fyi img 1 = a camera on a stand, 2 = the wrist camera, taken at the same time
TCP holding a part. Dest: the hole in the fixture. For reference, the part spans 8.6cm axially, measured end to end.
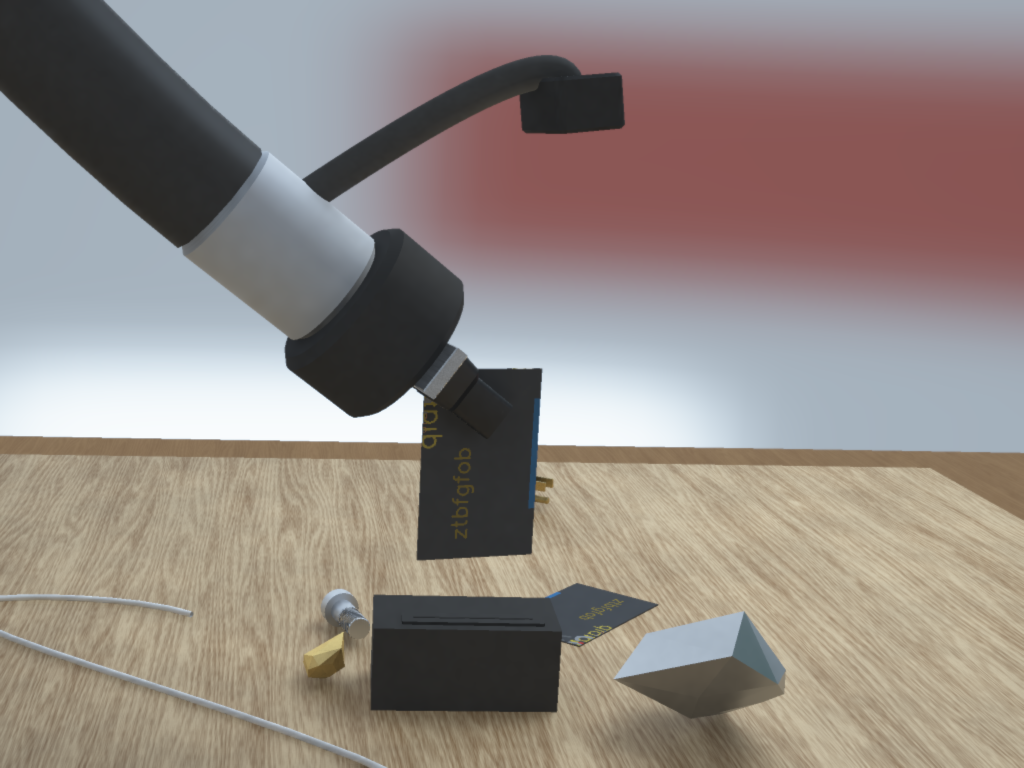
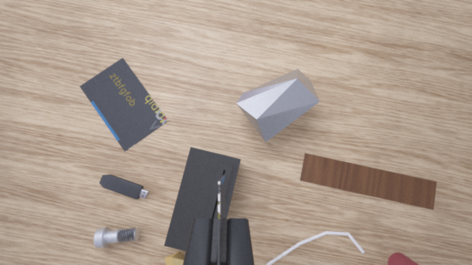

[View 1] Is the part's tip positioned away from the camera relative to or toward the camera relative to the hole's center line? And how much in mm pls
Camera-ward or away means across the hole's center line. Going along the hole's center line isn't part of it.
7.9 mm toward
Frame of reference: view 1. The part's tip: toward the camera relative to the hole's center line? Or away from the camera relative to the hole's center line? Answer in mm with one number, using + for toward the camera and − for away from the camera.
7.9
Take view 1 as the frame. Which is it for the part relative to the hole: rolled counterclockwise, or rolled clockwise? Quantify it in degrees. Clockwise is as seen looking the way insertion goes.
13.7 degrees counterclockwise
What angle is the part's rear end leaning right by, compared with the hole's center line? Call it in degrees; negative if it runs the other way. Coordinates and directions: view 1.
0.0
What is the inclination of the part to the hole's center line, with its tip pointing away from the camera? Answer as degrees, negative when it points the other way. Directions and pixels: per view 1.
0.0
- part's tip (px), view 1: (474, 557)
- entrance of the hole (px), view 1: (473, 618)
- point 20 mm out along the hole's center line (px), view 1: (475, 576)
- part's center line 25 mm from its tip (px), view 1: (477, 503)
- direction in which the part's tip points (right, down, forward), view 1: [-0.05, 0.98, 0.18]
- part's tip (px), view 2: (224, 212)
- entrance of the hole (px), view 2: (216, 201)
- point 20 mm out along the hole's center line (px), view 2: (215, 205)
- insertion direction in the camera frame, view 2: [-0.02, 0.13, 0.99]
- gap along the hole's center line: 31.4 mm
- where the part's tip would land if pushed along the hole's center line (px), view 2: (225, 205)
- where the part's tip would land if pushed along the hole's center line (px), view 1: (471, 624)
